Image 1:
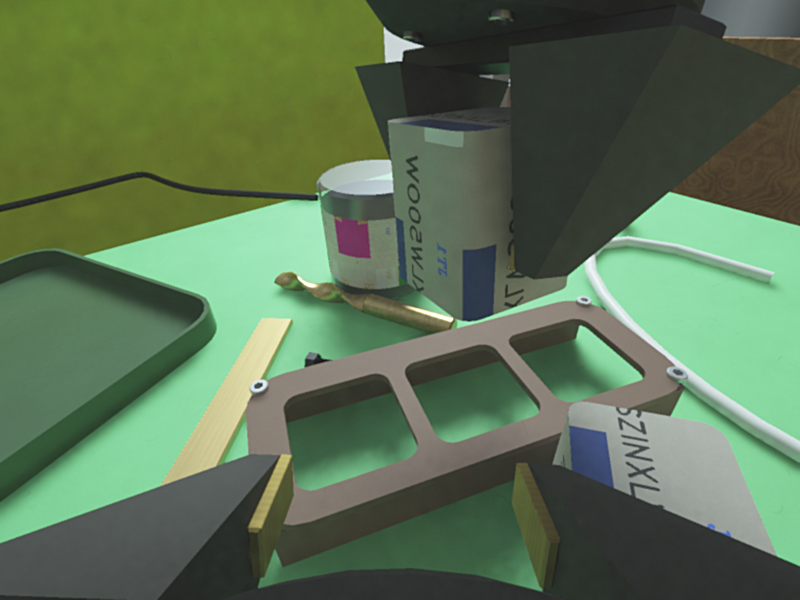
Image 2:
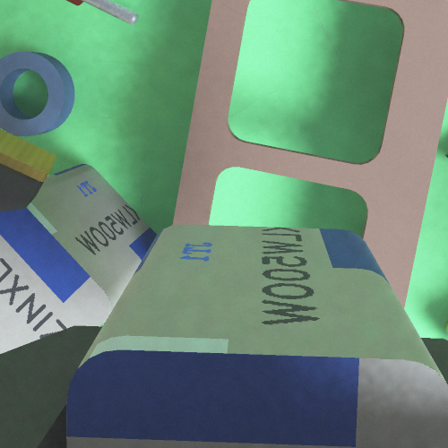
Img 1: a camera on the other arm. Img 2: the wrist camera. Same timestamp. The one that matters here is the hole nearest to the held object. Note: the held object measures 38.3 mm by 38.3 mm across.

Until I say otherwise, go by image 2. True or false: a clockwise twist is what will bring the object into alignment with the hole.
True

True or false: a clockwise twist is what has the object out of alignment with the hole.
False

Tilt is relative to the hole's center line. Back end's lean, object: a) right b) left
a

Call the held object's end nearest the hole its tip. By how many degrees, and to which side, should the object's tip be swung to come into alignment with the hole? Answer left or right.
6.2 degrees, right
